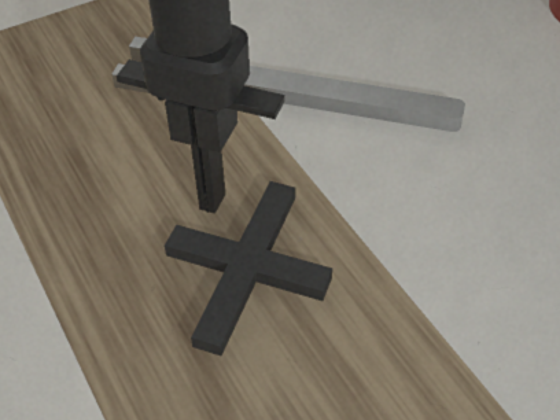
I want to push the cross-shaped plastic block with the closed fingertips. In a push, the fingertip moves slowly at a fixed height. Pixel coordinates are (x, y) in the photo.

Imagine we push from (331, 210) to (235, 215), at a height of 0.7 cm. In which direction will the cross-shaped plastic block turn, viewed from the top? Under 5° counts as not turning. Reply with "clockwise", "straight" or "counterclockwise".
counterclockwise

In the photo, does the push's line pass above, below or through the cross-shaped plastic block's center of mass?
Above it

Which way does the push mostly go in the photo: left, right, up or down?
left
